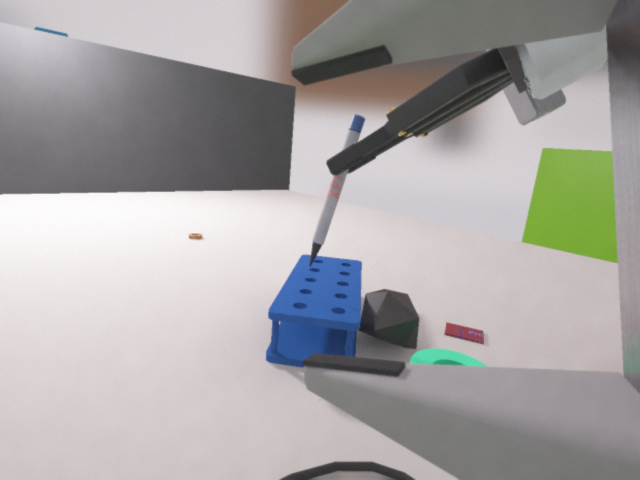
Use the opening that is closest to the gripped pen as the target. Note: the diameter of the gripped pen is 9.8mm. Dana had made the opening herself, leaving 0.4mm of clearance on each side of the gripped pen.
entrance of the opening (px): [305, 291]
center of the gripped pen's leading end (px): [309, 266]
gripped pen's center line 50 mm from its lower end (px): [329, 205]
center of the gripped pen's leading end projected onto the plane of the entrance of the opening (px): [307, 290]
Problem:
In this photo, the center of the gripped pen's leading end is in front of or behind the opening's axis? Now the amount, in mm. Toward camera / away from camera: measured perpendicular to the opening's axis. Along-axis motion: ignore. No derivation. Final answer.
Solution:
behind, 2.4 mm
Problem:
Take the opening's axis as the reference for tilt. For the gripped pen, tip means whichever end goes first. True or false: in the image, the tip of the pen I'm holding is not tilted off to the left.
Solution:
False
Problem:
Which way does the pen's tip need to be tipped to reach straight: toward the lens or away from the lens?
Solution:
Away from the lens, by 5°.
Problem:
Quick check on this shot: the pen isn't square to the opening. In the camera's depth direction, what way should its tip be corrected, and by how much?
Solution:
Away from the camera, 5°
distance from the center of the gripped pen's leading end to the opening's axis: 2.9 mm
